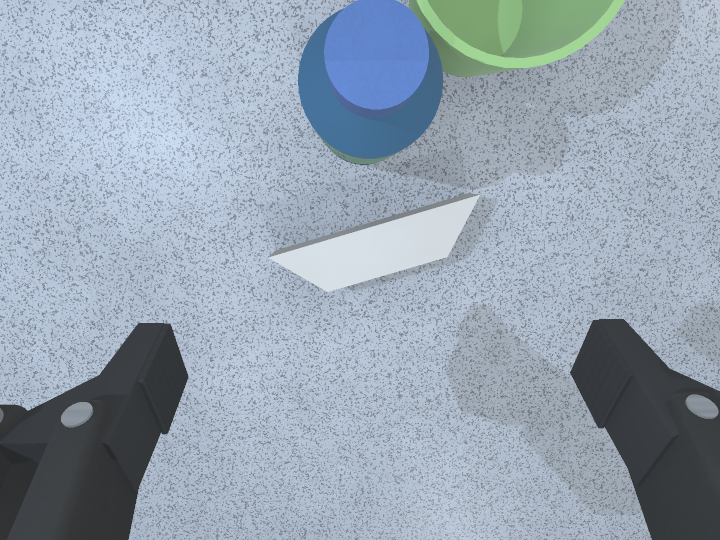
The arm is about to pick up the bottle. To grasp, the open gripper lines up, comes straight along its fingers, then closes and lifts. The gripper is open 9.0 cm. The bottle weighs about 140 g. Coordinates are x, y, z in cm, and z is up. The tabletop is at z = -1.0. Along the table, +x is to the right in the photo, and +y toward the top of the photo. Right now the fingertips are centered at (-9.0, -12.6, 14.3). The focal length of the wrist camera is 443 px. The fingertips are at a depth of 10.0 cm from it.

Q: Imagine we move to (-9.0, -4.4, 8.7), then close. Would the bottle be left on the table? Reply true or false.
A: false

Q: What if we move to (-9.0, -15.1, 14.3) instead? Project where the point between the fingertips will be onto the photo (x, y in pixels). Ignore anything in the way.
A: (383, 447)

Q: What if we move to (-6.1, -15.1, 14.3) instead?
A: (505, 445)

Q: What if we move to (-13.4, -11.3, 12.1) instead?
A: (213, 273)

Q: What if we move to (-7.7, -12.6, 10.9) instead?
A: (417, 306)

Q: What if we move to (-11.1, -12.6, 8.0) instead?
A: (313, 284)

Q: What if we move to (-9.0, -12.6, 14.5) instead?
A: (382, 353)

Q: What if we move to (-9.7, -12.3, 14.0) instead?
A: (350, 333)
